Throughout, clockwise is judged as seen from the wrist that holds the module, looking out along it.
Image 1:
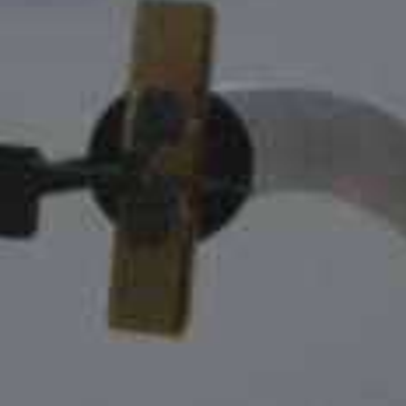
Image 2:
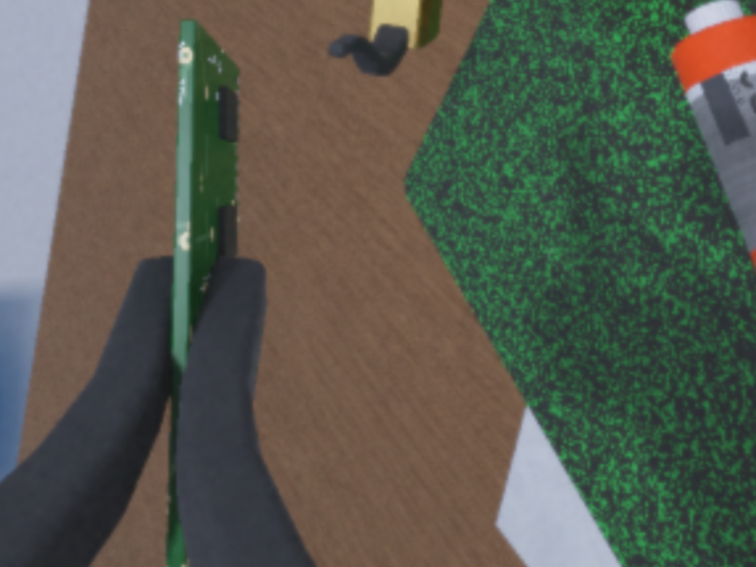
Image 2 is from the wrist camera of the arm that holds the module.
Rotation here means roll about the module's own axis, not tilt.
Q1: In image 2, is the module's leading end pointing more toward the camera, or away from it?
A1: Away
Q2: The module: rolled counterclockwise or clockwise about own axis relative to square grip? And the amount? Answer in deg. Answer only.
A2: Counterclockwise, 2 degrees
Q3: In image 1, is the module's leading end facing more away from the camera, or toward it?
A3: Toward
